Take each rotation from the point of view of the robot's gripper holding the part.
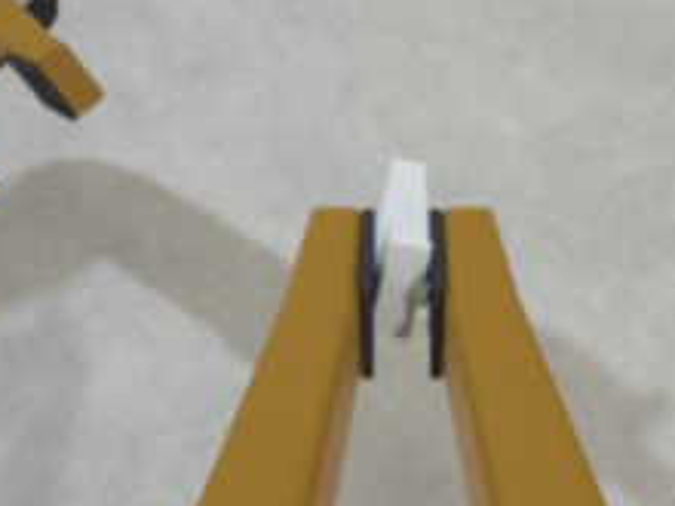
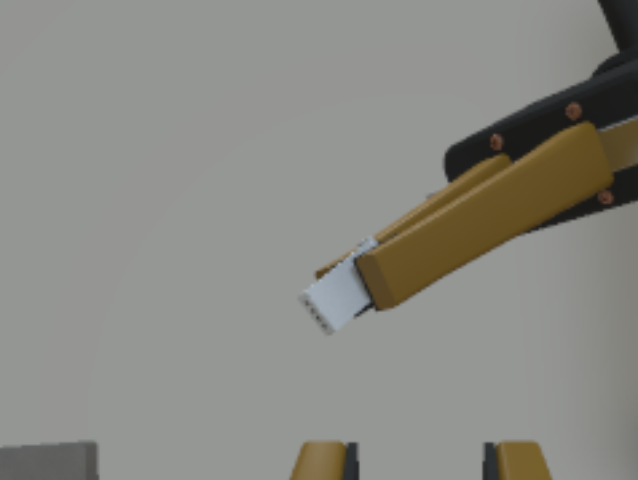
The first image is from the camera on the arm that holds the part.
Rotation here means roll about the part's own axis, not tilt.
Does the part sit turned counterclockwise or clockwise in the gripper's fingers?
clockwise
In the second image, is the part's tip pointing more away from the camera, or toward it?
toward
